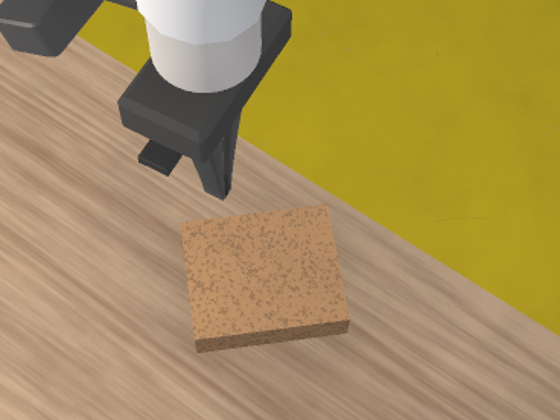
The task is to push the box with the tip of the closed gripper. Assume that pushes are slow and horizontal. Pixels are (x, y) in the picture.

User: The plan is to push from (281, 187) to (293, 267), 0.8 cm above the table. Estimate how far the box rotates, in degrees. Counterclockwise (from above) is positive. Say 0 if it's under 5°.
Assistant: -25
